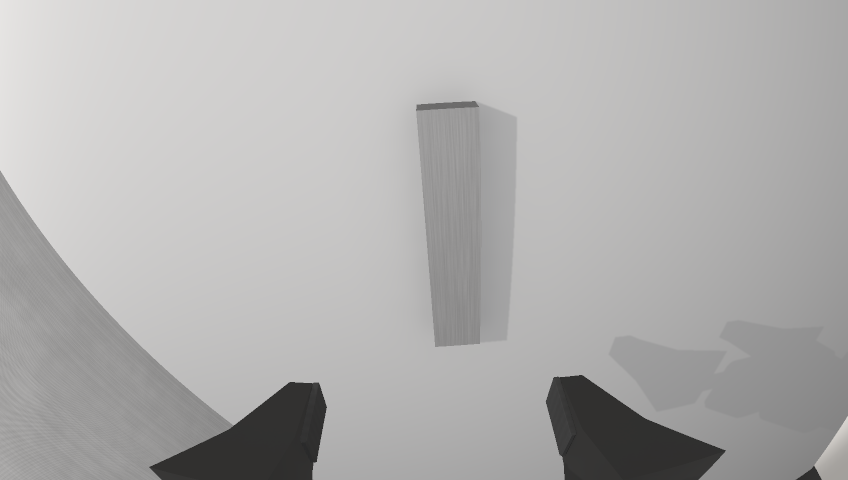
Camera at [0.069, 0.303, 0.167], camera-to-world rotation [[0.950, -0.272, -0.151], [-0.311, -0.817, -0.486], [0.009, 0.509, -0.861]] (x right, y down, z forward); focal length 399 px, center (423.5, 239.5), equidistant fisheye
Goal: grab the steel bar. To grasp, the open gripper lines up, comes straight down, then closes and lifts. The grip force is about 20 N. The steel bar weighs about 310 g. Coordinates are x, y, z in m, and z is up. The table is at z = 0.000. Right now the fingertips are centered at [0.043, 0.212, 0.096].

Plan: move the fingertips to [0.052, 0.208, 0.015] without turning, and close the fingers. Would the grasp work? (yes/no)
no

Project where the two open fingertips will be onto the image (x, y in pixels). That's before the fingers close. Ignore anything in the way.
[377, 252] and [523, 249]

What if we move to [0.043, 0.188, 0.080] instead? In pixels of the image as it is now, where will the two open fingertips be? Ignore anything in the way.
[361, 398] and [545, 392]

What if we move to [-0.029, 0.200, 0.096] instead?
[185, 429] and [346, 448]

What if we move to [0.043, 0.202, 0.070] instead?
[348, 352] and [534, 347]
